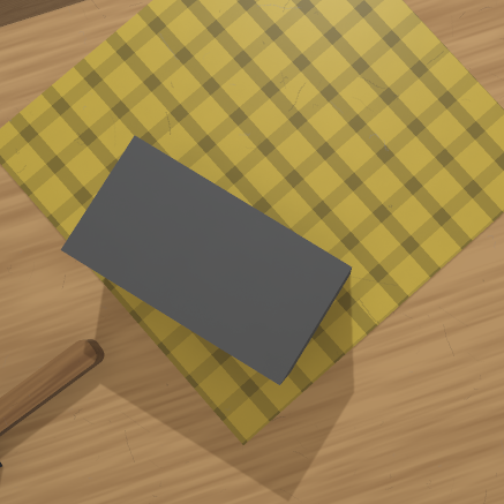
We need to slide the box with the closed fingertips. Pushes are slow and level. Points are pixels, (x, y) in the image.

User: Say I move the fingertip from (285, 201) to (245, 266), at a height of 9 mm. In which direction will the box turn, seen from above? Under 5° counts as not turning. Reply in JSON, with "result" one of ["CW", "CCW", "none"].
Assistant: {"result": "CW"}

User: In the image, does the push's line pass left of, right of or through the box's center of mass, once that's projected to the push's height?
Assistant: Right of it

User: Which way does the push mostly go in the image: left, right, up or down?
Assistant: down
